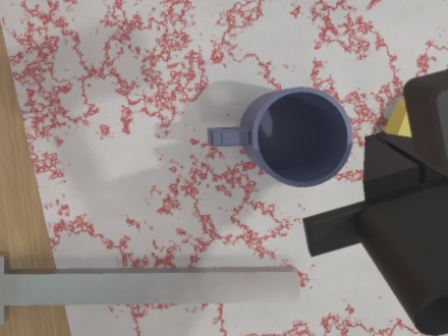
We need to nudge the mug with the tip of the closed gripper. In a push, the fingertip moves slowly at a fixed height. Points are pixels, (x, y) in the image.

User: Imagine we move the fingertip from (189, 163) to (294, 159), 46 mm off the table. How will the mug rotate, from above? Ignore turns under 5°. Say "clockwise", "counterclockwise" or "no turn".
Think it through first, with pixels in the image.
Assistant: In the image, it goes mostly right.
The center of mass is at (280, 134).
The push's line passes below the center of mass.
Pushing right, below the center of mass, turns it counterclockwise.
Answer: counterclockwise
